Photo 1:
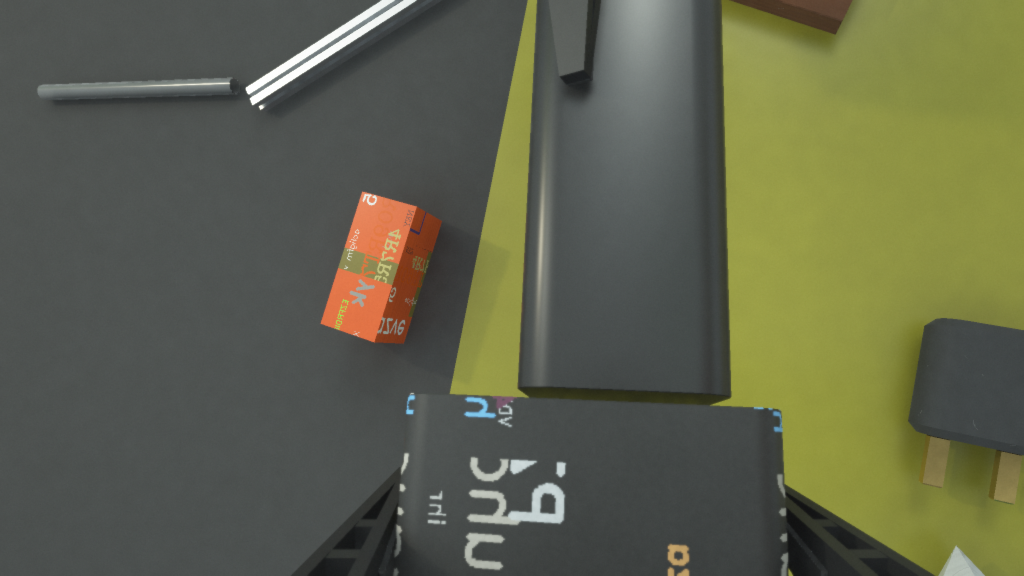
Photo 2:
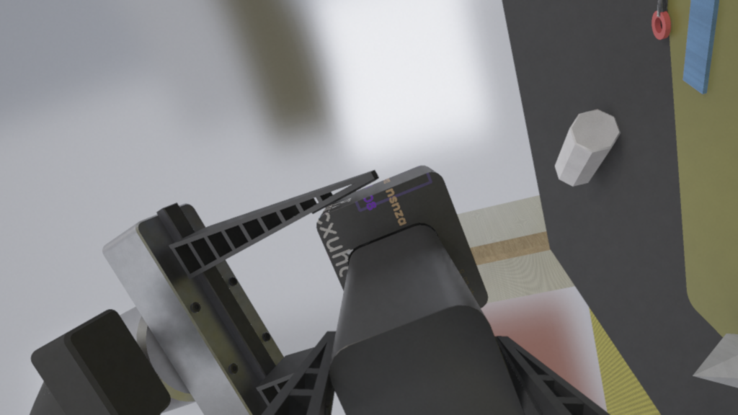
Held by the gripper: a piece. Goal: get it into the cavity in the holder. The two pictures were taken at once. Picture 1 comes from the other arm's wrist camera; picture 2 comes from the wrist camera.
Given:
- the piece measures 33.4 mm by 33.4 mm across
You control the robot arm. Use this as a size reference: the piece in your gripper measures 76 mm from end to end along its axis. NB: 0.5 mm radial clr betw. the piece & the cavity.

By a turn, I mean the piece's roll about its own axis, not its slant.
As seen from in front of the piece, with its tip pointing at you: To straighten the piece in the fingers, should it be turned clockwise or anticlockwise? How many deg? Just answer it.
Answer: Anticlockwise, 24 degrees

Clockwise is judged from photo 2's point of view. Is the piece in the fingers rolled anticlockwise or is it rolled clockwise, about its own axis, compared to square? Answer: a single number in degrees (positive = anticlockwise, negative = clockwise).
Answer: 24

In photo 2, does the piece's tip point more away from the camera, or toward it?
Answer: Away

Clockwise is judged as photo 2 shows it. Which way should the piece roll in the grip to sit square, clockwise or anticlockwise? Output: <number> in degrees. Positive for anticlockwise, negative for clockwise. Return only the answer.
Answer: -24

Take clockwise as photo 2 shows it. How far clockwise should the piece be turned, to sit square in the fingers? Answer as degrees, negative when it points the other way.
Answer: 24
